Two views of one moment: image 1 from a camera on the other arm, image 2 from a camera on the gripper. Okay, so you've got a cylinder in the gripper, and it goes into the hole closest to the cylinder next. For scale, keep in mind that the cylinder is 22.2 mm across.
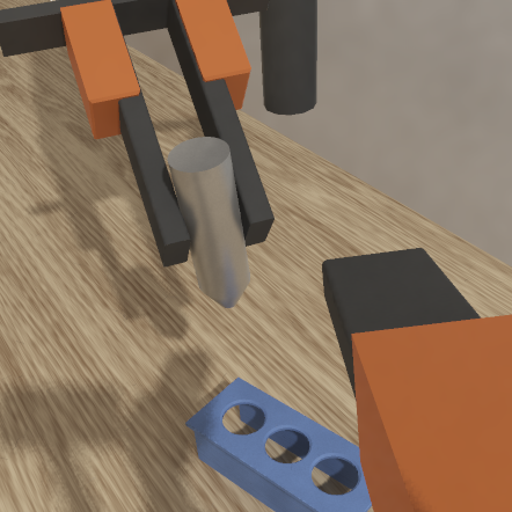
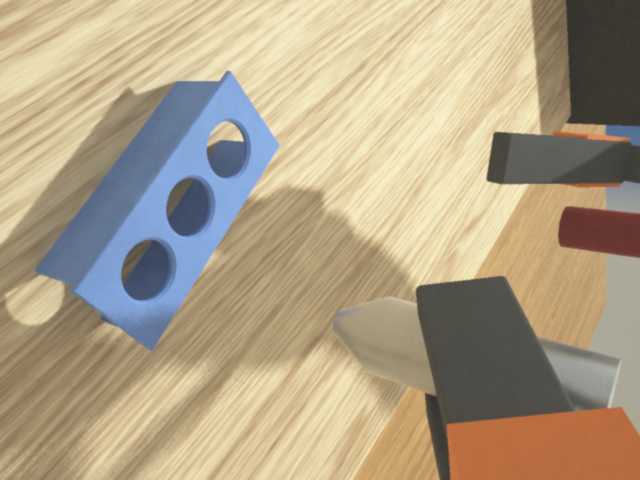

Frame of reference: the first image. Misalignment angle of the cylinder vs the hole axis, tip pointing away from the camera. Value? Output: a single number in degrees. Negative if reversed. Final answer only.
5
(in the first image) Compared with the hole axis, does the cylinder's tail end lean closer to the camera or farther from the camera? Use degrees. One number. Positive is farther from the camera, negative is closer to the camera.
-5
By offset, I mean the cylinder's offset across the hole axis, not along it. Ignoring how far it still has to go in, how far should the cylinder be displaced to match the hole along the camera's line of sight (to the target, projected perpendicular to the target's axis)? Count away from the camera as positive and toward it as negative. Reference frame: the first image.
+3.6 mm
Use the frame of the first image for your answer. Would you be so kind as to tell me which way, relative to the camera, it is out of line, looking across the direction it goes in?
Toward the camera
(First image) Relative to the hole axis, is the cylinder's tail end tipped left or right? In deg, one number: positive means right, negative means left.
-4
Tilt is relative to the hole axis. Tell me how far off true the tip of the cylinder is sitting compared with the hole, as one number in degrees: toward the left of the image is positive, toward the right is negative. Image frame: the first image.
-4°
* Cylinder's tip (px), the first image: (228, 302)
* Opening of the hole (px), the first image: (243, 416)
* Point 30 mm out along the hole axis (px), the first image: (239, 376)
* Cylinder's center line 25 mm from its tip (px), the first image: (219, 258)
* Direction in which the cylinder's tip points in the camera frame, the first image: [0.13, 0.66, 0.74]
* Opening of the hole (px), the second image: (149, 271)
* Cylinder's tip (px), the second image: (339, 322)
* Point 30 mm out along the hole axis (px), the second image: (208, 286)
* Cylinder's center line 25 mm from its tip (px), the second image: (419, 346)
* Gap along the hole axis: 80.2 mm
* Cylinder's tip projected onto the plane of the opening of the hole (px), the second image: (157, 273)
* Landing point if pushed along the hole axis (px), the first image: (240, 422)
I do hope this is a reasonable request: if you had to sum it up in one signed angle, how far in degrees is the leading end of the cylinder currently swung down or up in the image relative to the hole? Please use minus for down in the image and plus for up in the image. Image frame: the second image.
+2°
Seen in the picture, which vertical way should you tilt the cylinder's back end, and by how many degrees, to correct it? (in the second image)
Up, 2°
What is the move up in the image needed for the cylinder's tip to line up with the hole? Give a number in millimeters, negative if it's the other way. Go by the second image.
0.0
